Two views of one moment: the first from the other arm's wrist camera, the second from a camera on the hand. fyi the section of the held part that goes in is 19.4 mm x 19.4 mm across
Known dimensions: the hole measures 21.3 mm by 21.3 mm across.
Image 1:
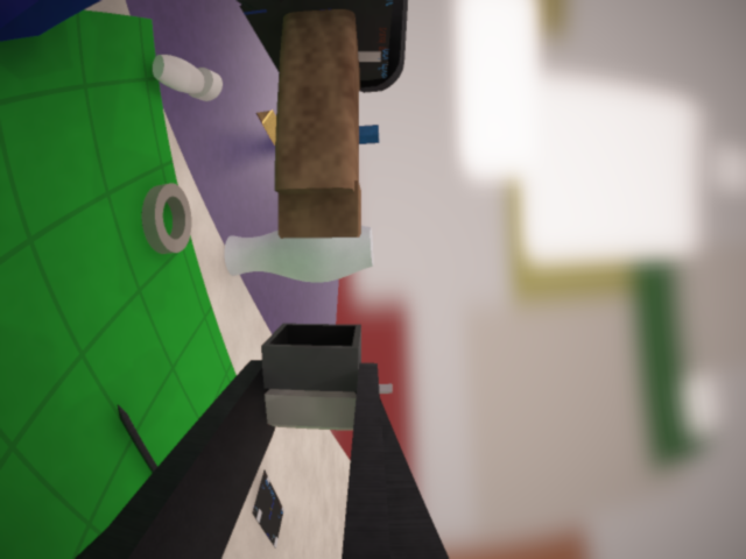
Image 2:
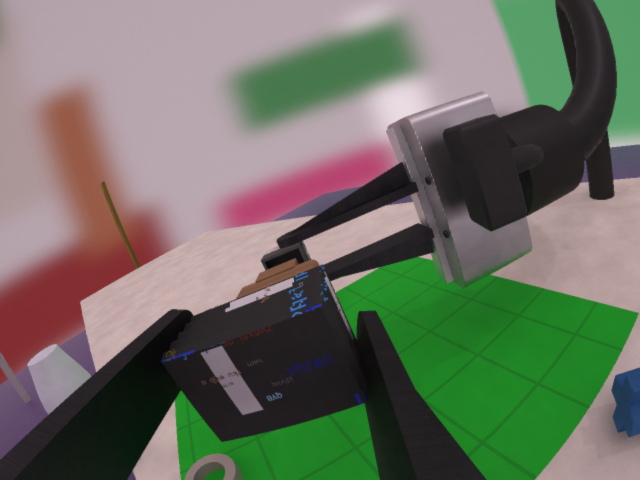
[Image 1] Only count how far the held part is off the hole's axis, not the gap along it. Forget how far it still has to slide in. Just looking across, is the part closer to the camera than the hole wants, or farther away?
closer

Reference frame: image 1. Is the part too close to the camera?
Yes.

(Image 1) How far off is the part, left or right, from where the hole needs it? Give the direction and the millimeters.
2.3 mm right
